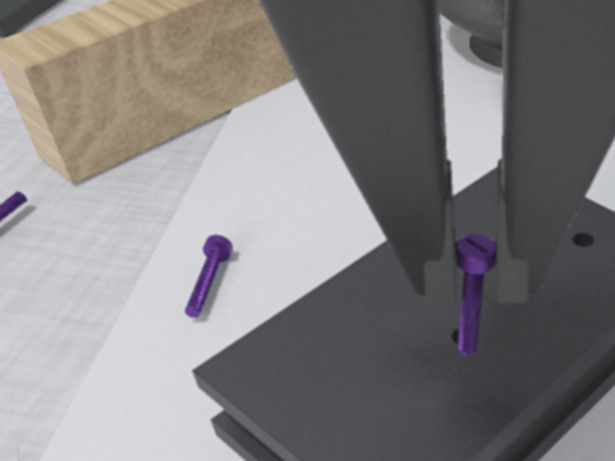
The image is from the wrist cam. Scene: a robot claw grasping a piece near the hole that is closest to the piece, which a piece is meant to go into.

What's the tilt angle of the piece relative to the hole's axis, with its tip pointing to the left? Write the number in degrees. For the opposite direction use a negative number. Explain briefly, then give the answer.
Tip at [467, 348]
20 mm back along its center line: [474, 274]
If it were straight, that would be at [465, 274]
The difference has a component of 9.1 px to the right
At about 5.45 px/mm, that's 9.1 / 5.45 = 1.7 mm
Its top leans asin(1.7 / 20) = 5° that way, so its tip points to the left
Answer: 5

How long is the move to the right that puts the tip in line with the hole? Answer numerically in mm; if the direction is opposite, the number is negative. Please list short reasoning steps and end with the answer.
Tip at [467, 348], hole at [463, 336]
Gap along the axis ≈ 5.9 mm
Pushed straight in, it lands at [467, 368]
Its miss has a component of 2.9 px to the right
Scale that way ≈ 4.79 px/mm
Offset = 2.9 / 4.79 = 0.6 mm
Answer: -0.6

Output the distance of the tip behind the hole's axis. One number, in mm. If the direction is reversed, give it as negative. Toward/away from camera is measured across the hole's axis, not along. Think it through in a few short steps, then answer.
Tip at [467, 348], hole at [463, 336]
Gap along the axis ≈ 5.9 mm
Pushed straight in, it lands at [467, 368]
Its miss has a component of 32.5 px toward the viewer
Scale that way ≈ 3.51 px/mm
Offset = 32.5 / 3.51 = 9.3 mm
Answer: -9.3

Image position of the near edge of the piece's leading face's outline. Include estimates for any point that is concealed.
[467, 355]

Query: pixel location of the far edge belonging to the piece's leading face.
[467, 341]

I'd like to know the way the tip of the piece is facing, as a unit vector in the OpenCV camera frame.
[-0.08, 0.71, 0.70]

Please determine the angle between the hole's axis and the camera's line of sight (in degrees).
44°
